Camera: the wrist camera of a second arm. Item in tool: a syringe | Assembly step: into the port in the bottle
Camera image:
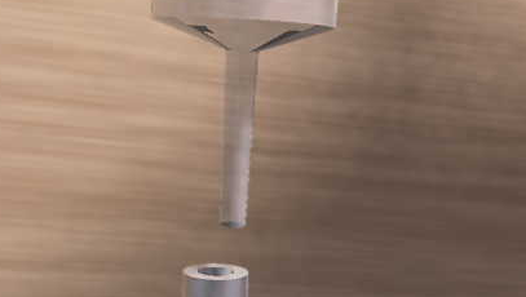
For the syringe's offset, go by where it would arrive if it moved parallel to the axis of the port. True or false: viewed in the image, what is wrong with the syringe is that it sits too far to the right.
True
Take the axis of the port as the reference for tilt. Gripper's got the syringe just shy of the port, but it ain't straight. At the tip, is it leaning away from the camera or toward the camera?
Away
